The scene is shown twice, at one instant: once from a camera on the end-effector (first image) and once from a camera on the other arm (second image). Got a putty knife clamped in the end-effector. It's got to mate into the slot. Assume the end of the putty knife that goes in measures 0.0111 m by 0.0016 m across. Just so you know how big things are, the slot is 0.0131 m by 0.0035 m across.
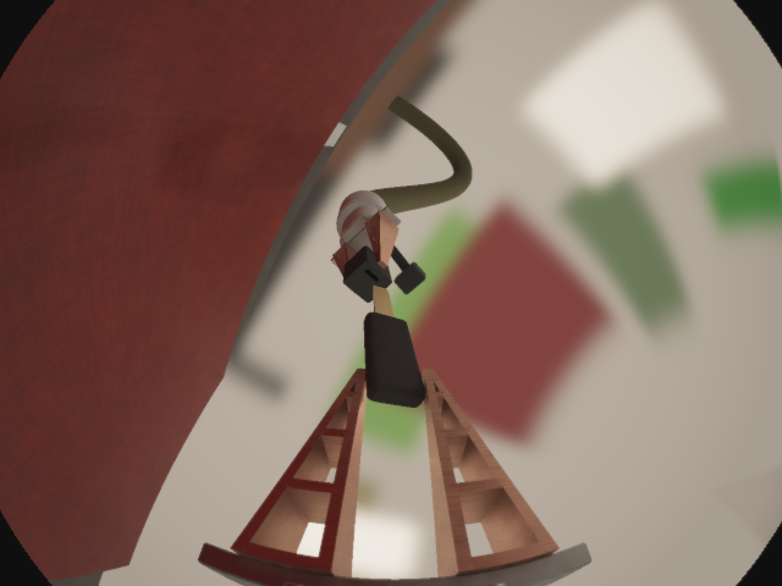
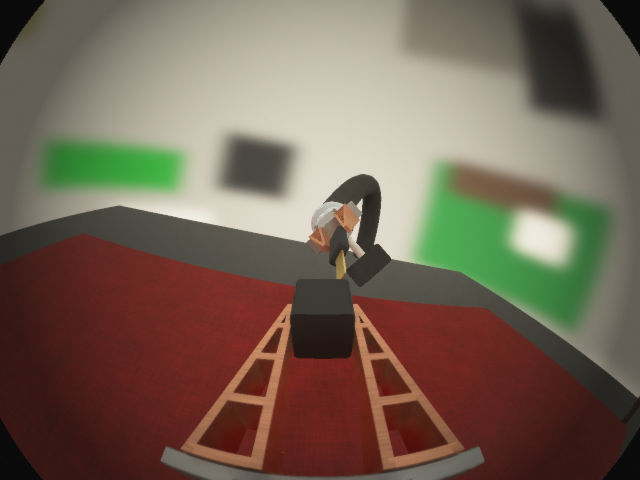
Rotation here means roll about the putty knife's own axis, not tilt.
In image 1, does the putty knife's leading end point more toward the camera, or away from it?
Away
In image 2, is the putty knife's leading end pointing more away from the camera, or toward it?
Toward
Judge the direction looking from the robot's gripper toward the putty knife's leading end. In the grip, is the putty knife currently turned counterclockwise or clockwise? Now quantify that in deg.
Clockwise, 21°
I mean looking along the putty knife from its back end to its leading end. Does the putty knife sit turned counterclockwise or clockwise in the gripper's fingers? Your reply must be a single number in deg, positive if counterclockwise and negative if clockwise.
-21
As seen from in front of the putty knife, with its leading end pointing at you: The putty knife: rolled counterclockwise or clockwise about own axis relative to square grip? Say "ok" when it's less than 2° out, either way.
Counterclockwise
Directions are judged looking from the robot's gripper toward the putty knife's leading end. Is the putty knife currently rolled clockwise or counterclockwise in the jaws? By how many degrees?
Clockwise, 21°
